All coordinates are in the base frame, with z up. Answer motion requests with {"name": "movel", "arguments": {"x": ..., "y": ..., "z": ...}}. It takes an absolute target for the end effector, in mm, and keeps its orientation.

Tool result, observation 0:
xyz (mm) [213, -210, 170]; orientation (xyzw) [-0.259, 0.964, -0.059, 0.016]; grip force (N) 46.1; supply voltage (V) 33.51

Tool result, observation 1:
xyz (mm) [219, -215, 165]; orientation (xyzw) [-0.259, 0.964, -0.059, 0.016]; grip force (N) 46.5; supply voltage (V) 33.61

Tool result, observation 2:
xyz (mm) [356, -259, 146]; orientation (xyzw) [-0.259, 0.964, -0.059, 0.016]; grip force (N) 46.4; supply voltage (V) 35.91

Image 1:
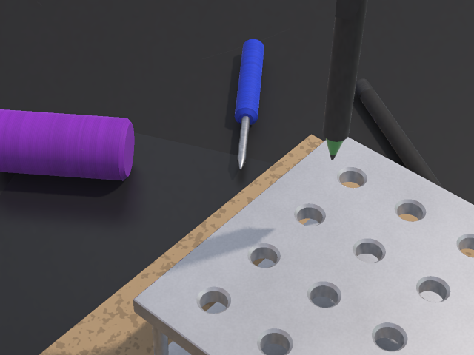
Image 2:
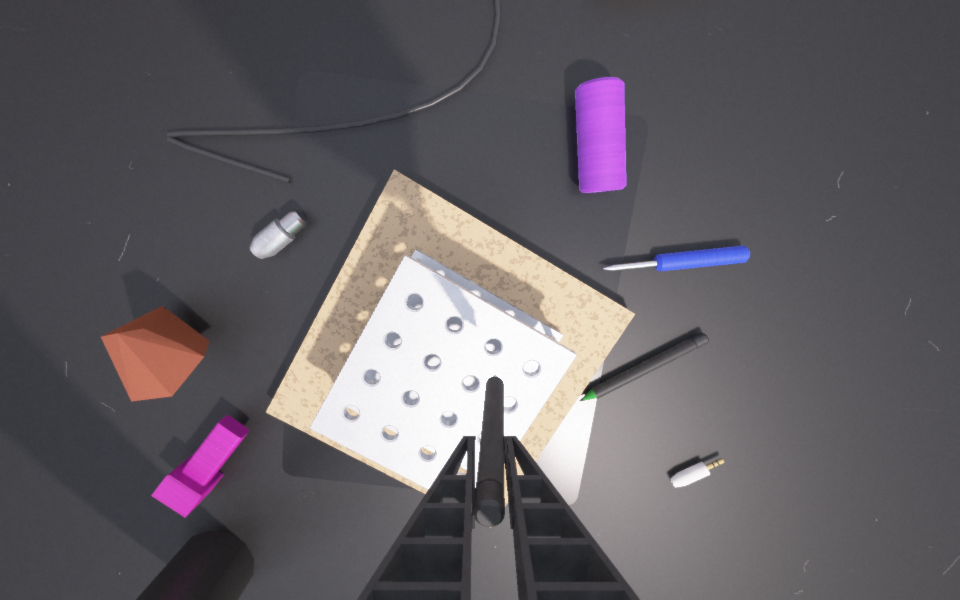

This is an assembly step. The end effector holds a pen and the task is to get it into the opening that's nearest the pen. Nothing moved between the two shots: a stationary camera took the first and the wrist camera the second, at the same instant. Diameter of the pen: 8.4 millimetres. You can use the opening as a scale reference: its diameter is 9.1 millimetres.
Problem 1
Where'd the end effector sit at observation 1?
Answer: [219, -215, 165]
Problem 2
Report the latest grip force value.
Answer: 46.4 N
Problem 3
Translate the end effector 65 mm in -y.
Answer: {"name": "movel", "arguments": {"x": 356, "y": -324, "z": 146}}
